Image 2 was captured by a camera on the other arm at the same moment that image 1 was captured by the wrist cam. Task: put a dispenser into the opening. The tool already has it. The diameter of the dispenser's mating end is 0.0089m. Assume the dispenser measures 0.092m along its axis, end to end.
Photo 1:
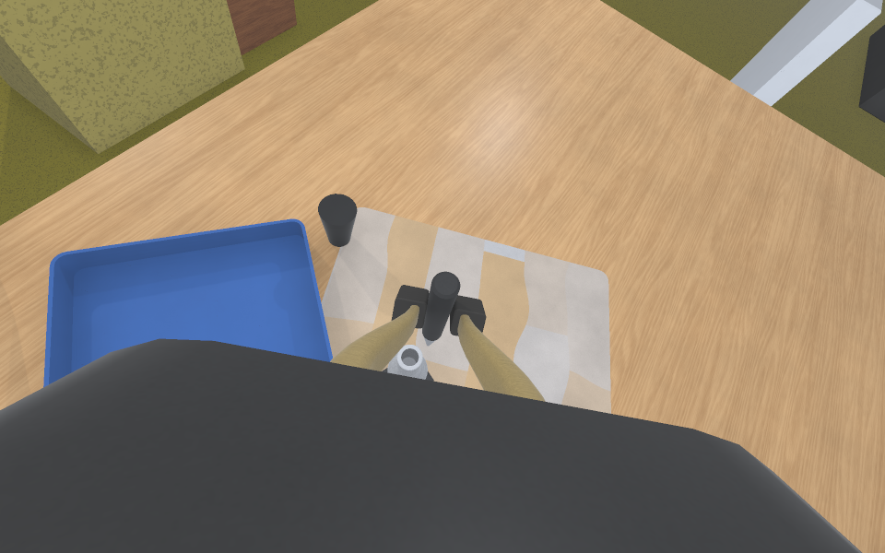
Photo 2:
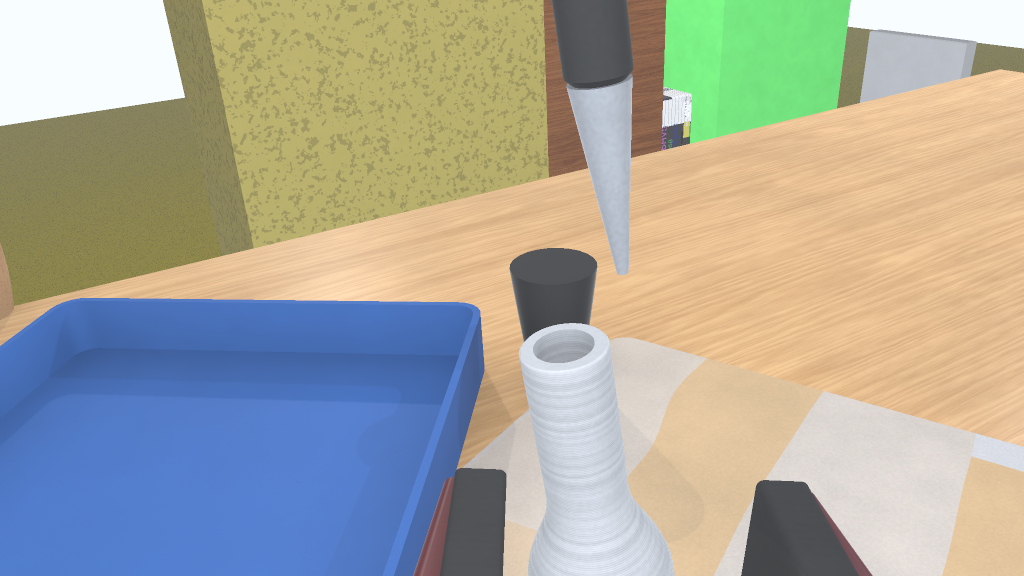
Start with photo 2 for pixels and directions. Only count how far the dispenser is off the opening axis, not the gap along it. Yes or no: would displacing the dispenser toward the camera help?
Yes

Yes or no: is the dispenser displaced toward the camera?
No

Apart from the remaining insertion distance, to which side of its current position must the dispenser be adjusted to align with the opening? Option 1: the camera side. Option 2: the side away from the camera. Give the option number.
1

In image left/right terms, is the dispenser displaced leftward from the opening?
No

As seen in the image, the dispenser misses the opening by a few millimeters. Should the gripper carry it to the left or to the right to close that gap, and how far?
To the left, 10 mm
